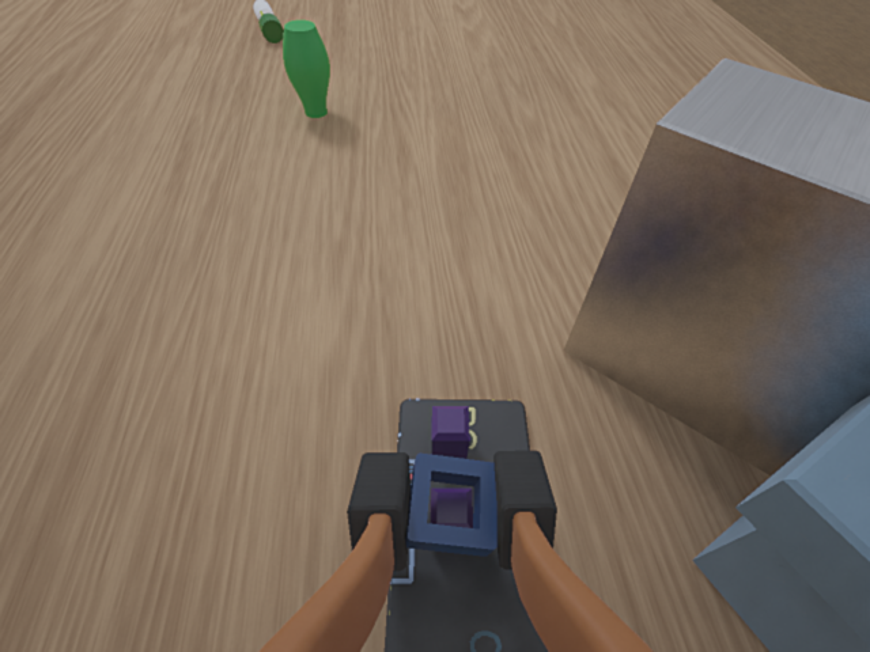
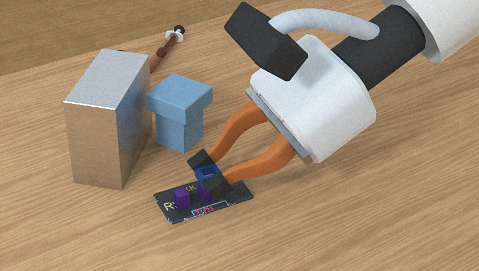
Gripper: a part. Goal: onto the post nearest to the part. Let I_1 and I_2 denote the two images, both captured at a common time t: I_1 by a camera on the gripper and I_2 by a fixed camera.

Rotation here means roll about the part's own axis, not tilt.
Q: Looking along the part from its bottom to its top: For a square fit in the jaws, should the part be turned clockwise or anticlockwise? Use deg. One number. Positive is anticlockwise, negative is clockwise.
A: -4
